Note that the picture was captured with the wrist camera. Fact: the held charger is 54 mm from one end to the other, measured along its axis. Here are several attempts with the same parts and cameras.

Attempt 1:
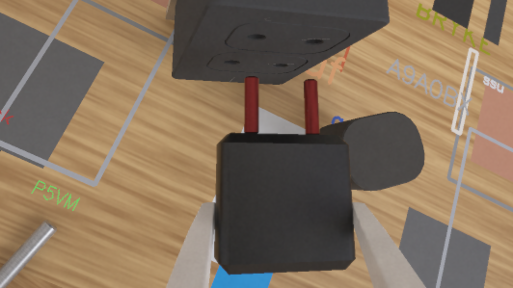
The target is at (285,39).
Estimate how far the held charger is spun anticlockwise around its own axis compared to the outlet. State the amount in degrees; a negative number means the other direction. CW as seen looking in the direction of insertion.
+4

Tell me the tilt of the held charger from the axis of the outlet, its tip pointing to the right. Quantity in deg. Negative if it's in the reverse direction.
0

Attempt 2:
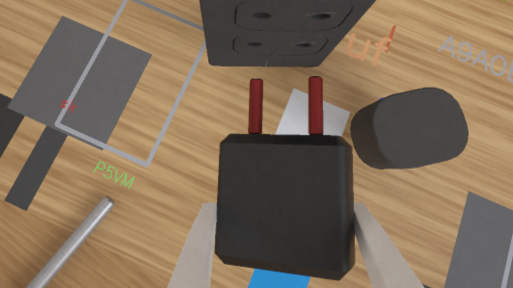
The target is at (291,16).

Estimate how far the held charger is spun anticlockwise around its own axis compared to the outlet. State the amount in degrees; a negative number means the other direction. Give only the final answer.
+26

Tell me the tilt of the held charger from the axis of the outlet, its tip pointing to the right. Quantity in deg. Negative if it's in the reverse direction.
+2

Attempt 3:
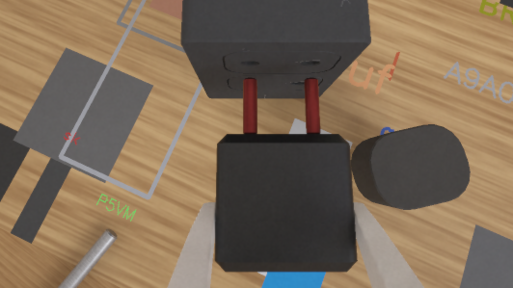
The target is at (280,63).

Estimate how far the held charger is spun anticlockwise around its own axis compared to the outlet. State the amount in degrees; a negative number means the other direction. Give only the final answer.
0

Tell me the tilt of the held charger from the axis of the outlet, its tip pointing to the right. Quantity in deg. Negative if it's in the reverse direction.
0

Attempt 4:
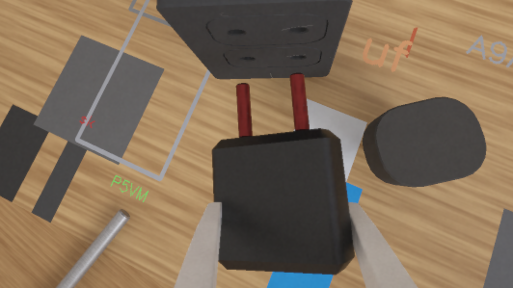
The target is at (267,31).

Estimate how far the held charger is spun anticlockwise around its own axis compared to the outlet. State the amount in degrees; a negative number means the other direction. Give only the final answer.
+23

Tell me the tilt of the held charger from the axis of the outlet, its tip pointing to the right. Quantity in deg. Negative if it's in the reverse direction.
-4

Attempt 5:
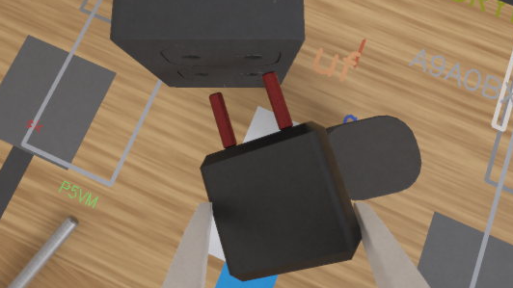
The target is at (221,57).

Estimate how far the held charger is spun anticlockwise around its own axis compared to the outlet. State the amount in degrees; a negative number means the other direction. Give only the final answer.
+25

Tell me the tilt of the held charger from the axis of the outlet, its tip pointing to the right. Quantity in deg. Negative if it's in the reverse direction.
-18

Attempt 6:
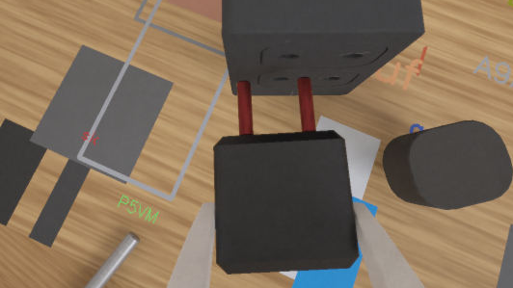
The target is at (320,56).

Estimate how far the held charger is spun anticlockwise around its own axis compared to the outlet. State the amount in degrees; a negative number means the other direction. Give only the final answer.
+2

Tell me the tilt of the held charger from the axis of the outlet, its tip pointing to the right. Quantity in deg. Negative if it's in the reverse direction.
-3

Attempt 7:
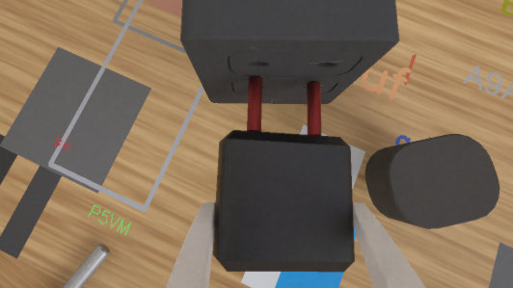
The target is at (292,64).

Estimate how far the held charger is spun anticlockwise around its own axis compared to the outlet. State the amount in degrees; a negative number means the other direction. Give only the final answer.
-12

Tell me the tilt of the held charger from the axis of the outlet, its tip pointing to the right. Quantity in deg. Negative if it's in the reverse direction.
+2

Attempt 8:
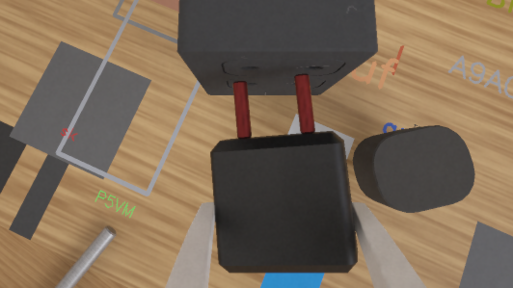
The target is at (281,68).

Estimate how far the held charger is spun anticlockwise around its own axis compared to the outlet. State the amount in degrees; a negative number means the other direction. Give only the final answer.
+15

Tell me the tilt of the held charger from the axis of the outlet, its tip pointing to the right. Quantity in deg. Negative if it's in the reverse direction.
-5
